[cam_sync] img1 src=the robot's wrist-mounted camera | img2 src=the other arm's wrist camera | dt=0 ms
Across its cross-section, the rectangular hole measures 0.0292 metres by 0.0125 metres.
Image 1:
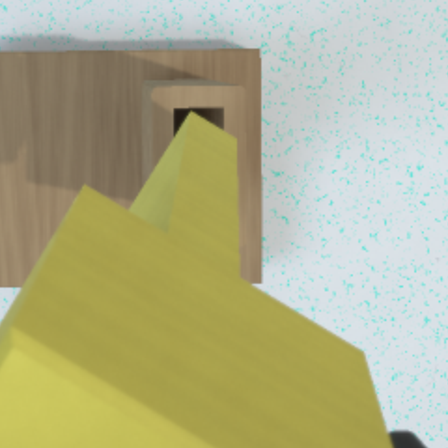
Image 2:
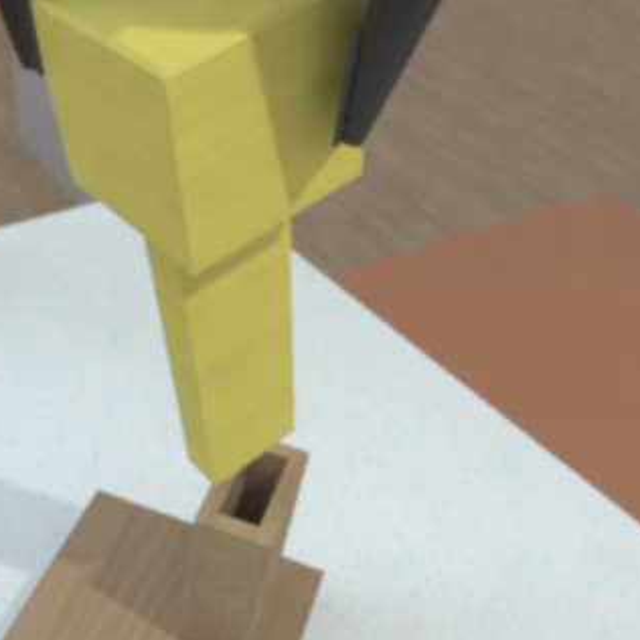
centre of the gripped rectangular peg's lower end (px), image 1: [180, 176]
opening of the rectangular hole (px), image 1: [199, 166]
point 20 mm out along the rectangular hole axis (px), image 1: [208, 178]
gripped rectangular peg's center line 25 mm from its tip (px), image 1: [173, 215]
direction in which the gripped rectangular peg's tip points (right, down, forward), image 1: [0.12, -0.21, 0.97]
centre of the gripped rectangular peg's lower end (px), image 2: [241, 445]
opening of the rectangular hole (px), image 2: [254, 484]
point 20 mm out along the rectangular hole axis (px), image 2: [264, 436]
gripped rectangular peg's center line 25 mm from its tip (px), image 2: [235, 387]
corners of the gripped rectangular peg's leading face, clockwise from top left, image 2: [188, 460], [267, 406], [295, 430], [215, 487]
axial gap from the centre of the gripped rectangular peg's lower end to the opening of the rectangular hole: 14 mm
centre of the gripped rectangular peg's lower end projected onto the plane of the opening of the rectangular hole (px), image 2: [235, 478]
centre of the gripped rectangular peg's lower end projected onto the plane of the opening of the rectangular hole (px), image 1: [175, 168]

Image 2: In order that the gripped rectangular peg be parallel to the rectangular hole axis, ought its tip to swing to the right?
no

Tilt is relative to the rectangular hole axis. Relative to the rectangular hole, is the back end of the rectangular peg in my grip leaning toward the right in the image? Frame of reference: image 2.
No

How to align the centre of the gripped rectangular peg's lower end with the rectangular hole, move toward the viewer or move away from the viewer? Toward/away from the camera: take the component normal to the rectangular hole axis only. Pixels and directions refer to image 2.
toward

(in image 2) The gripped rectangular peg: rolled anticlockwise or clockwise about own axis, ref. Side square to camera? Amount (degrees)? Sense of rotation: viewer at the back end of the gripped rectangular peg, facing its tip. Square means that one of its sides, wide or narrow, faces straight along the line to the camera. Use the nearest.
35 degrees anticlockwise

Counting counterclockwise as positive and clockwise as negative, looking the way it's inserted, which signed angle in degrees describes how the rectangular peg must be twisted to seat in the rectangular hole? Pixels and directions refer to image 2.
31°

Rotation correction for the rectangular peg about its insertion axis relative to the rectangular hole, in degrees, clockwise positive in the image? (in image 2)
-31

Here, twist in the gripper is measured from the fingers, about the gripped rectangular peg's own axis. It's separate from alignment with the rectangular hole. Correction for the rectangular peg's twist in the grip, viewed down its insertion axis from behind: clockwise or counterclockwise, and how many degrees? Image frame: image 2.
Counterclockwise 31°

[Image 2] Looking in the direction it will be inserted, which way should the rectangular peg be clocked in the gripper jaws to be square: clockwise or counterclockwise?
Counterclockwise

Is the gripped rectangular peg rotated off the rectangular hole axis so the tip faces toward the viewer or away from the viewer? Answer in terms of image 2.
away

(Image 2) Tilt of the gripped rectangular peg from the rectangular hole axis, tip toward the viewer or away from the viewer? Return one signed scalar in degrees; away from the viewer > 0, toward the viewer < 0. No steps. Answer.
9

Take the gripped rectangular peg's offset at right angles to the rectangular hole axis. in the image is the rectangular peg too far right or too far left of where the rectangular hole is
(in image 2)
too far left
